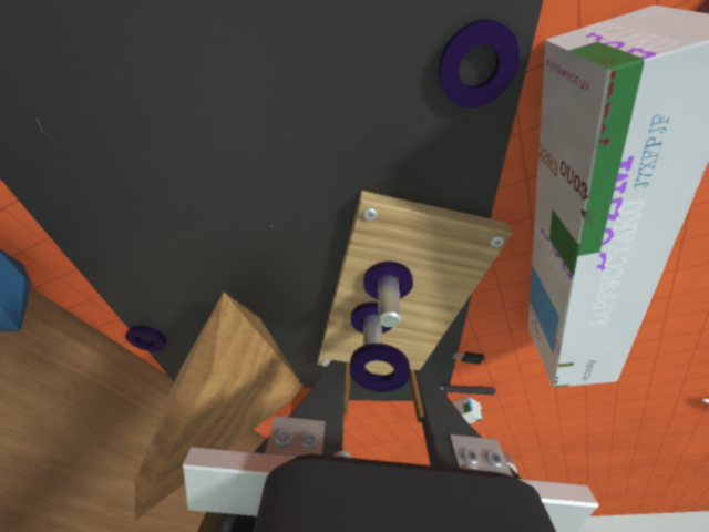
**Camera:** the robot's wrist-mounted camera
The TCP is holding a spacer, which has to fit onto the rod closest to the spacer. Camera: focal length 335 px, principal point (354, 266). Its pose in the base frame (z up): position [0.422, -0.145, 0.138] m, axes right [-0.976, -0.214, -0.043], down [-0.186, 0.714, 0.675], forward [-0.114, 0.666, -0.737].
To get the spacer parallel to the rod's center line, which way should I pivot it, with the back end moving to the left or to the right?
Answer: right

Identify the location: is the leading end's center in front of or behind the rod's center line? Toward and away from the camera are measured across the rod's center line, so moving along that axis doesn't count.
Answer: behind

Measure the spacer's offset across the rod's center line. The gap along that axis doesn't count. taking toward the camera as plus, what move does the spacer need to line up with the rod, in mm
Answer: +4.8 mm

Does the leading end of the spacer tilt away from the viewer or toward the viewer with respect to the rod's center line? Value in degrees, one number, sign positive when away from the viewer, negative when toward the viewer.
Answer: 11.1

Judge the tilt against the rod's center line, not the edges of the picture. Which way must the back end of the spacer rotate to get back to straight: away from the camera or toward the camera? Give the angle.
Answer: Away from the camera, 11.1°

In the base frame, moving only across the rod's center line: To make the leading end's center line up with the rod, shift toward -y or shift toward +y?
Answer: -y

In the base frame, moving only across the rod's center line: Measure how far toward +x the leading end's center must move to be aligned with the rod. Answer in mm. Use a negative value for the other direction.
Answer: -3.6

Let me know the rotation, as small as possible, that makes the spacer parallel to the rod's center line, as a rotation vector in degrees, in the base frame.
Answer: [-9, -8, 0]

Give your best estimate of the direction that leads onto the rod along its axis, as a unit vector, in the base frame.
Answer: [0.00, 0.00, -1.00]

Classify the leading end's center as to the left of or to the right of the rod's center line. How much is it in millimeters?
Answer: left, 5.2 mm

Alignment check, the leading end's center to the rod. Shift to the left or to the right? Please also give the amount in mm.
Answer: right, 5.2 mm

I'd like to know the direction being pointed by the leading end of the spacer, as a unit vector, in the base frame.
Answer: [-0.14, 0.16, -0.98]
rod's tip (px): (389, 321)
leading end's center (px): (379, 364)
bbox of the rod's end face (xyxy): [380, 315, 399, 327]
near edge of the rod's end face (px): (389, 315)
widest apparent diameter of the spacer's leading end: 60 px
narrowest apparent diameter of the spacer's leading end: 41 px
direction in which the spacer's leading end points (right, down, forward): [0.14, -0.52, 0.84]
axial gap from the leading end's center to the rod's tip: 20.1 mm
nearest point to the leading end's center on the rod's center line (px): (391, 358)
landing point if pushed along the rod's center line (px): (379, 327)
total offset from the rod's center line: 7.1 mm
